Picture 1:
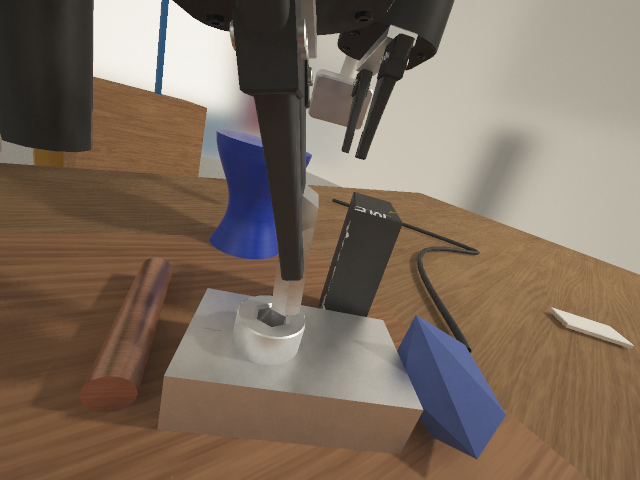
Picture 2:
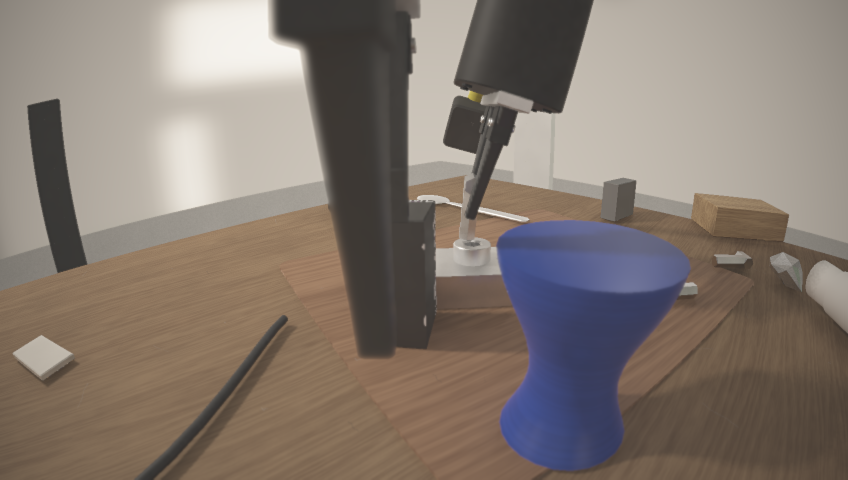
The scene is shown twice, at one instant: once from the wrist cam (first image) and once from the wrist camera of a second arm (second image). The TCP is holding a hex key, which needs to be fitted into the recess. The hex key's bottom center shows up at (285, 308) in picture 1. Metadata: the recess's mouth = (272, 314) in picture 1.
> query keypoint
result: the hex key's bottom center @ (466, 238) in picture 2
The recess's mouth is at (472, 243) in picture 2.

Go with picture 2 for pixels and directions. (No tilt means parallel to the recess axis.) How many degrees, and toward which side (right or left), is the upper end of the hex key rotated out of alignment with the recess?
5° to the right

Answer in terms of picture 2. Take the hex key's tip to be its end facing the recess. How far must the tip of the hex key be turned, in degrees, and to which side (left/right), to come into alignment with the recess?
5 degrees, right
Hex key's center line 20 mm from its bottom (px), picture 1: (295, 249)
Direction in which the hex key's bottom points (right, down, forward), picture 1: [-0.17, 0.92, 0.35]
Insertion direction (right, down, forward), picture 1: [-0.26, 0.90, 0.34]
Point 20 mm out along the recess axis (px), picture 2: (472, 209)
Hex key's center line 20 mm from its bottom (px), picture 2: (470, 204)
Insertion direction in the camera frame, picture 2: [0.02, 0.94, 0.33]
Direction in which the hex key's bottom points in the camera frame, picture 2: [-0.08, 0.94, 0.32]
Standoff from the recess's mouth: 3.0 mm
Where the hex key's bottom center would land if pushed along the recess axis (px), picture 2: (466, 243)
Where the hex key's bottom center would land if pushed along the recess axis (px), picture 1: (283, 316)
